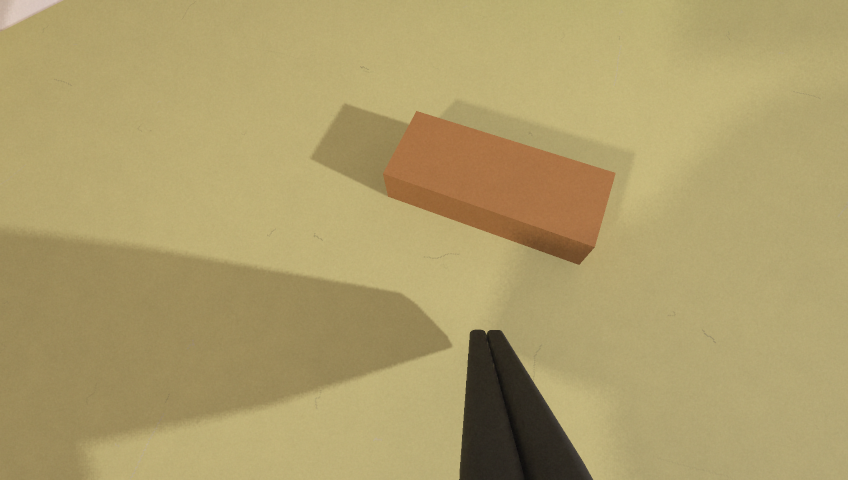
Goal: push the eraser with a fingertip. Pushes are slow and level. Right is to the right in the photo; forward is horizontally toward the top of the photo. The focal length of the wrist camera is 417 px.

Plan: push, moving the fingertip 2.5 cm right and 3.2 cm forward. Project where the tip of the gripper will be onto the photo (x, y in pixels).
(577, 214)

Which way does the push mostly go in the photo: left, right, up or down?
up

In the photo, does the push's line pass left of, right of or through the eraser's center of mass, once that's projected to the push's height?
Right of it

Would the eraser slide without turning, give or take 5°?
No

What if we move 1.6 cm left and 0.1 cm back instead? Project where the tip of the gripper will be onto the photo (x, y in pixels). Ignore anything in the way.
(413, 348)

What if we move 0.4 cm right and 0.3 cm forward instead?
(504, 332)

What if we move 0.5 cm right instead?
(506, 345)

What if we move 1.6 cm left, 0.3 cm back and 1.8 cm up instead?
(405, 347)
